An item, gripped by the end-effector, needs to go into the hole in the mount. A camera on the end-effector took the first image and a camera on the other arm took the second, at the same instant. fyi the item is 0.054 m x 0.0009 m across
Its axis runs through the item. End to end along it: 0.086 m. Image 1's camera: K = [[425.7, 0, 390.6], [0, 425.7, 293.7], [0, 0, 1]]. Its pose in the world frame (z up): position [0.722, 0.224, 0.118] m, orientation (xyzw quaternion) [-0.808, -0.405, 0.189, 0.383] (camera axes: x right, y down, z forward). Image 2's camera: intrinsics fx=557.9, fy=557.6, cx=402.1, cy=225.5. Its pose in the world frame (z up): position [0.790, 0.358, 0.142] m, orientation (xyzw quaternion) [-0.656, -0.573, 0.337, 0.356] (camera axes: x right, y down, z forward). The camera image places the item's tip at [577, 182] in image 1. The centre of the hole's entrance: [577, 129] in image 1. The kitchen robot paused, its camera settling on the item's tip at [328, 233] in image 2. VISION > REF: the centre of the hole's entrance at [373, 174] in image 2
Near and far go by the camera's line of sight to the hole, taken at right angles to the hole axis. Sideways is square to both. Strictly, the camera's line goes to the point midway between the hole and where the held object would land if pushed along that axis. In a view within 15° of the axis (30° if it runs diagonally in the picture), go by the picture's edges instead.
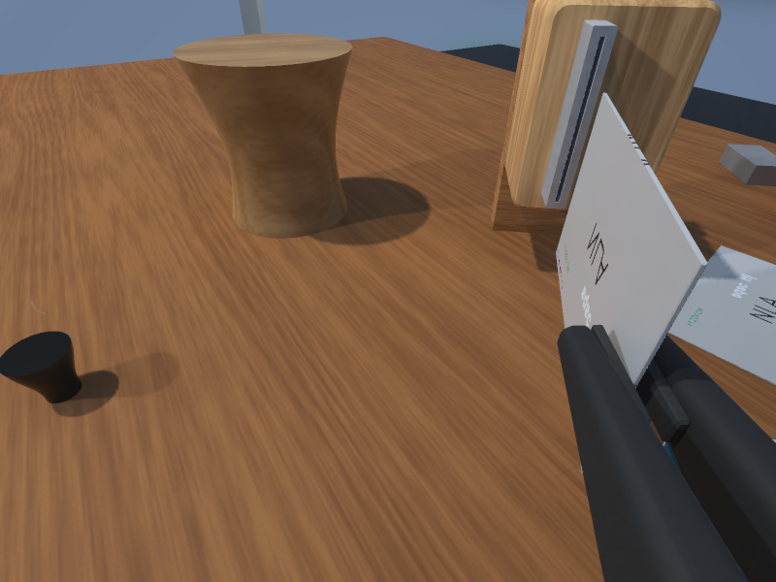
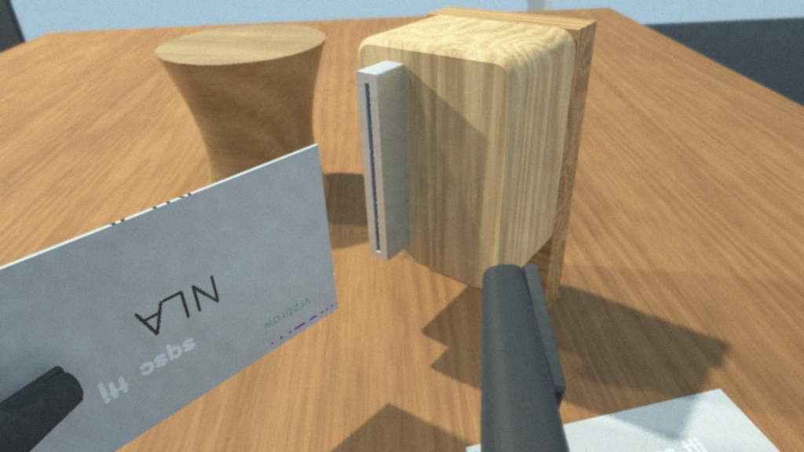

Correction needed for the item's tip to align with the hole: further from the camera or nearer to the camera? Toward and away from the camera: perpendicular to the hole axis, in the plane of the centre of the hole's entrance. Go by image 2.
nearer

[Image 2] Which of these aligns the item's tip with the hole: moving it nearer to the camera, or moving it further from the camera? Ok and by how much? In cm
0.72 cm nearer

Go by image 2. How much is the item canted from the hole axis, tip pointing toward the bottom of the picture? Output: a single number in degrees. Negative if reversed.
3.9

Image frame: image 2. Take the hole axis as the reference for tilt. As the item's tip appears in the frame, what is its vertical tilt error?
Tip tilted down

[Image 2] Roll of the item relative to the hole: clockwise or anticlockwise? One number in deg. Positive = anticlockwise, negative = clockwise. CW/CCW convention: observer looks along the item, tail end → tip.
0.2

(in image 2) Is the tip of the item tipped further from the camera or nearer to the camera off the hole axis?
nearer

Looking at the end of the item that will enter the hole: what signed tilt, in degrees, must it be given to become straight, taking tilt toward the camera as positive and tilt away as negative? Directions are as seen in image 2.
-4.8°

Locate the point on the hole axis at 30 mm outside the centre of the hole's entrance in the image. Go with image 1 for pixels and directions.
[599, 163]

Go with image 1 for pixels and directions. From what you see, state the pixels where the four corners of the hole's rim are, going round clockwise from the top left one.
[599, 40], [604, 41], [559, 199], [555, 199]

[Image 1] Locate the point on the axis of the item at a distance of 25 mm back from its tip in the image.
[587, 220]

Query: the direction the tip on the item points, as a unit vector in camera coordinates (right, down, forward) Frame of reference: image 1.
[0.23, -0.62, 0.75]

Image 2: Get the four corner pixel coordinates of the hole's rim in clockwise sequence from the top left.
[365, 86], [368, 87], [379, 249], [376, 248]

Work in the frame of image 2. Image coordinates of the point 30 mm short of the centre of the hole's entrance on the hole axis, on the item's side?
[298, 217]

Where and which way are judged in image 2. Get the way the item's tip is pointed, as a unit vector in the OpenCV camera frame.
[0.69, -0.40, 0.61]

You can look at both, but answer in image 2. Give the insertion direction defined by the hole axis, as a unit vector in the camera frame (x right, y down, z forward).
[0.61, -0.43, 0.67]

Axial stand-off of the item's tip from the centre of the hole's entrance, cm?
1.95 cm

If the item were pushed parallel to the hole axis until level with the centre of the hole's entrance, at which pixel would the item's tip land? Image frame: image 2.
[372, 205]

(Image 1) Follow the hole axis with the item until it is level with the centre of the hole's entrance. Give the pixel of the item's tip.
[566, 159]
